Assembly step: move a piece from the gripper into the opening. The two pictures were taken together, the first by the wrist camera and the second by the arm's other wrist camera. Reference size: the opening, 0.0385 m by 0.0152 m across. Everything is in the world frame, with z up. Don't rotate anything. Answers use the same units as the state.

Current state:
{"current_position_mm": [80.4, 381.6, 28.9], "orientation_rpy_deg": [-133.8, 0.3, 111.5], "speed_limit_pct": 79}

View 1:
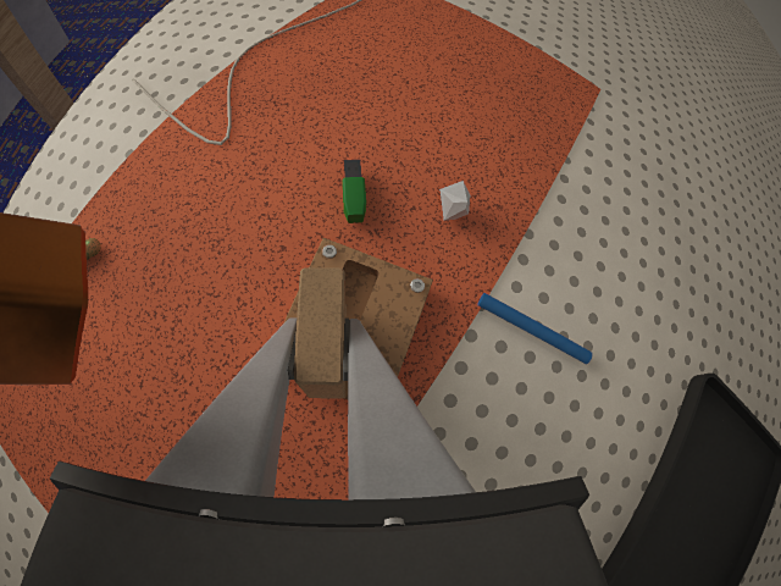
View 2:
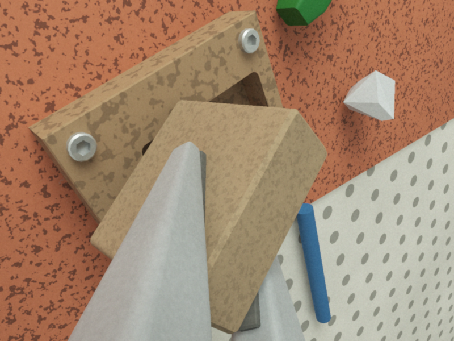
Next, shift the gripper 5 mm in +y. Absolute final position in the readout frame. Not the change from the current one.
[80.4, 386.6, 28.9]
